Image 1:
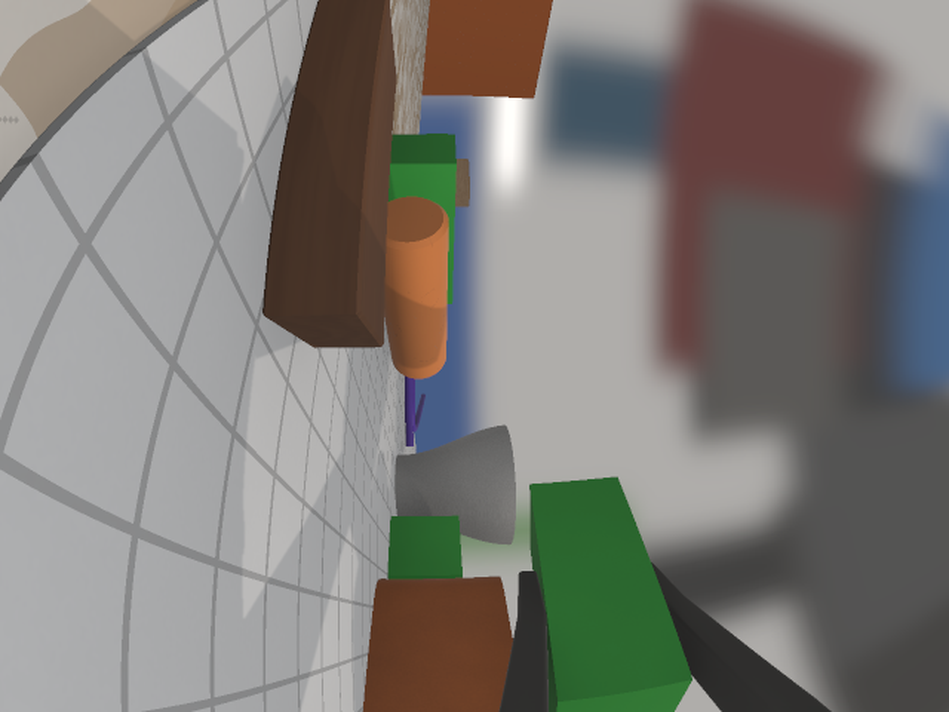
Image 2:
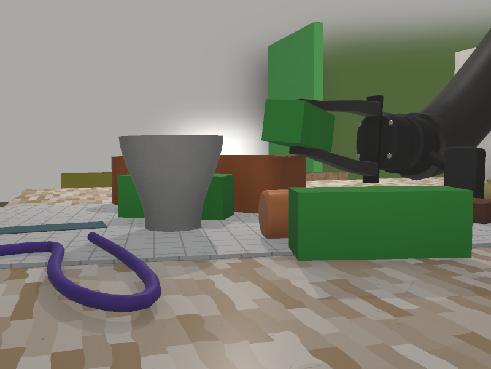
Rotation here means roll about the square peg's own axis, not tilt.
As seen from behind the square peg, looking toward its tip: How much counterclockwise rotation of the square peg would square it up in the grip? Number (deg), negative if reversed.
-4
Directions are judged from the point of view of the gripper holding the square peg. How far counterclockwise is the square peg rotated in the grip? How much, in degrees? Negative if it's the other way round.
4
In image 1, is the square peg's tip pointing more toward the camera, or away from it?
Away
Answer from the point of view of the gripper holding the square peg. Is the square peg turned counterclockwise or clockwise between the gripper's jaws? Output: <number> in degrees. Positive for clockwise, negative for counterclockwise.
-4
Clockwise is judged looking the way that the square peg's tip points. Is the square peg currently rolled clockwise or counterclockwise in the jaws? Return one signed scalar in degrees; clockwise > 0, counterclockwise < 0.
-4
